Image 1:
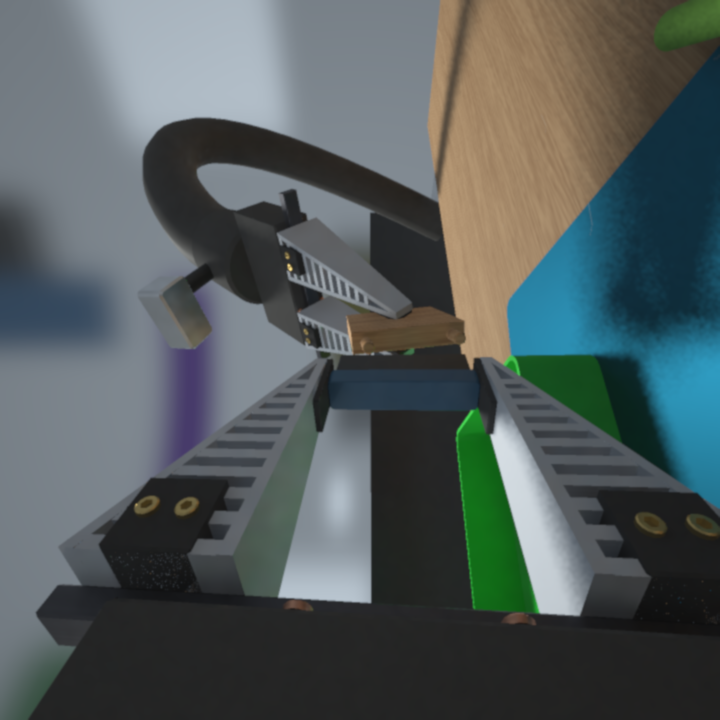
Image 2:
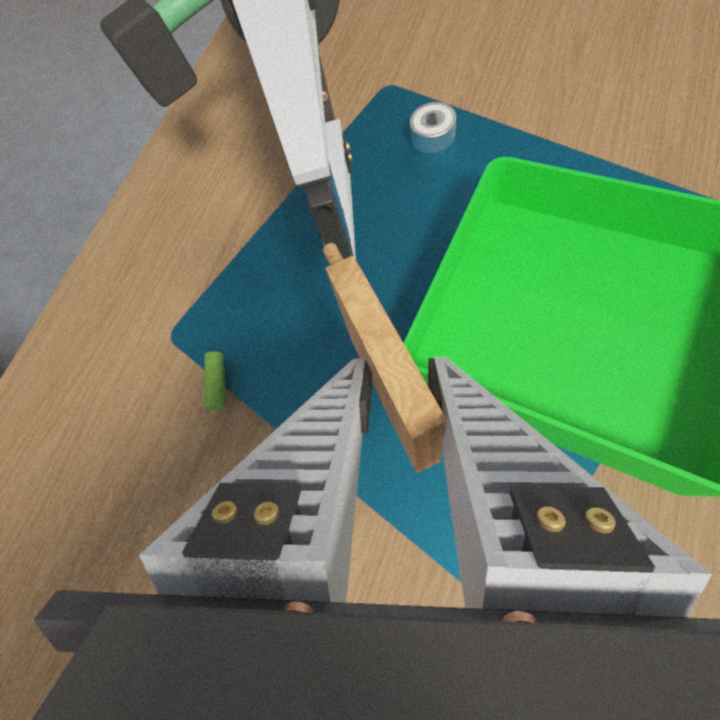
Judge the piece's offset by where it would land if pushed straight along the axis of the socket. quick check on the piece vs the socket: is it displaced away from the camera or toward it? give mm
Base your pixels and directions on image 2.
away from the camera, 5.8 mm

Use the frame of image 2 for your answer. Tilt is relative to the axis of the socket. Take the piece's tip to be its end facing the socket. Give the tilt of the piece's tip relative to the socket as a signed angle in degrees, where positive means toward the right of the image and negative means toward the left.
-12°

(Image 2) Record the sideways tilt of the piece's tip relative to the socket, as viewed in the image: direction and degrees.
Left, 12°

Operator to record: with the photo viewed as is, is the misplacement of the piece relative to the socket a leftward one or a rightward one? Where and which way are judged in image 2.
Leftward

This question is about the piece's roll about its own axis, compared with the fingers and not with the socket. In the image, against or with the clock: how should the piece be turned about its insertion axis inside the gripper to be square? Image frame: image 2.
with the clock

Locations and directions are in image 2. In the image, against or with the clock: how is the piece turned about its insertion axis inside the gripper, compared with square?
against the clock

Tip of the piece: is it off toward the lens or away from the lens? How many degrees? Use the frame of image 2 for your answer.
Away from the lens, 11°

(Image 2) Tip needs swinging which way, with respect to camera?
Toward the camera.

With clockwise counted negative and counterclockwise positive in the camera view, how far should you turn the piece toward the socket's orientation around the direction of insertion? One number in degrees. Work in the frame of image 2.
+2°
